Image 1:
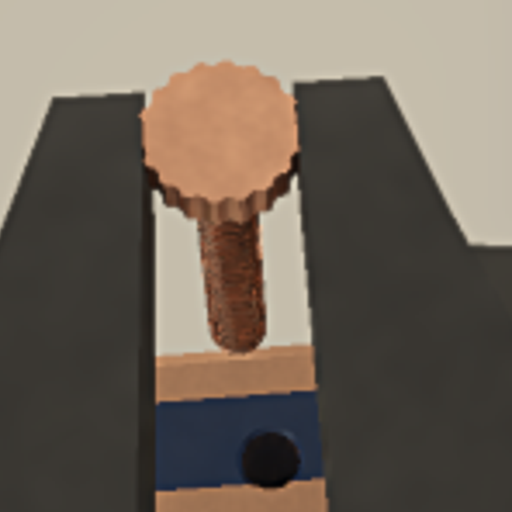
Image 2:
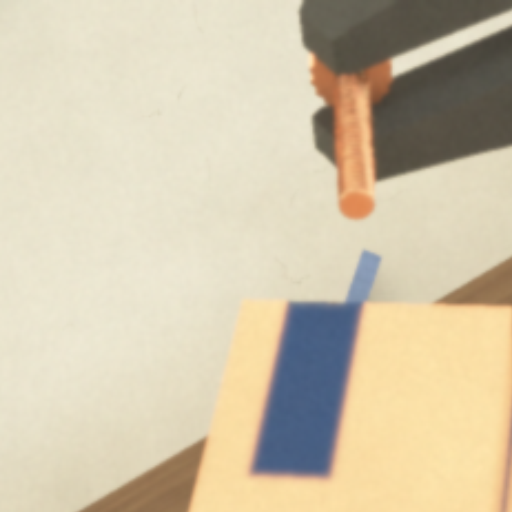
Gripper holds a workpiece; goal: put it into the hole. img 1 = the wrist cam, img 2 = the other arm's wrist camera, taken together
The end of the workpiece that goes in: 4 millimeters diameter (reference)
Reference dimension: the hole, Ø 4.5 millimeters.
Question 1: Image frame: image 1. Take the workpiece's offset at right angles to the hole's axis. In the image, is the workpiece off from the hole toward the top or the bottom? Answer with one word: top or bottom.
top
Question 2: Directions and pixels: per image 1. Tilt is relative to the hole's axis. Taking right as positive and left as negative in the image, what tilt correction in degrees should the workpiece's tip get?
3°
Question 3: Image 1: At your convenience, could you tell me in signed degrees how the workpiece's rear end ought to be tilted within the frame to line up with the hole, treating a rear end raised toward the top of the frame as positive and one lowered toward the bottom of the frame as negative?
-10°
